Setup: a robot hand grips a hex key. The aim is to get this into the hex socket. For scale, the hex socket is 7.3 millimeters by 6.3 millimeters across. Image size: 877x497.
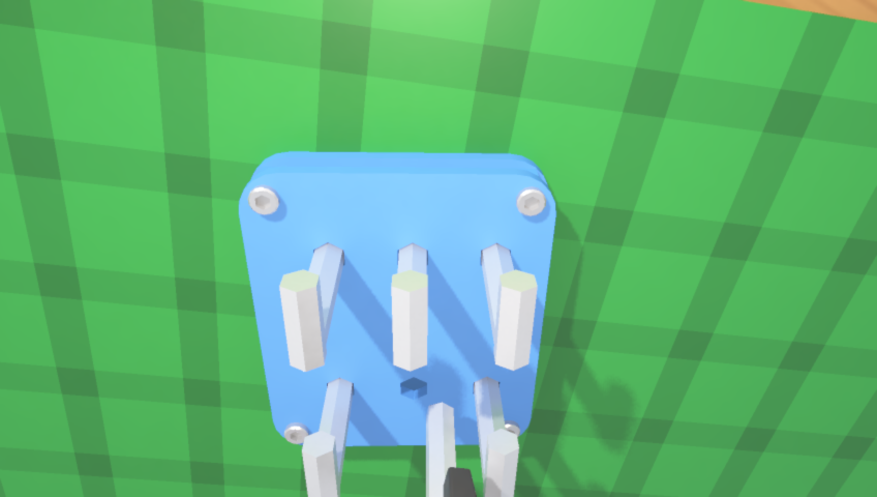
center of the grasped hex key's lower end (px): [439, 410]
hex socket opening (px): [413, 388]
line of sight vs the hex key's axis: 52 degrees
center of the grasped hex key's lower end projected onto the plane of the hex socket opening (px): [438, 387]

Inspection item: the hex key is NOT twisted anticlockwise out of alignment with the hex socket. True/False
True

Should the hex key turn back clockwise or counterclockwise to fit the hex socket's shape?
counterclockwise

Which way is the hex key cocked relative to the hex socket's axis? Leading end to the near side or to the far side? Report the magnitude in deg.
7 degrees to the near side
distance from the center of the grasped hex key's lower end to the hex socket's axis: 6.0 mm
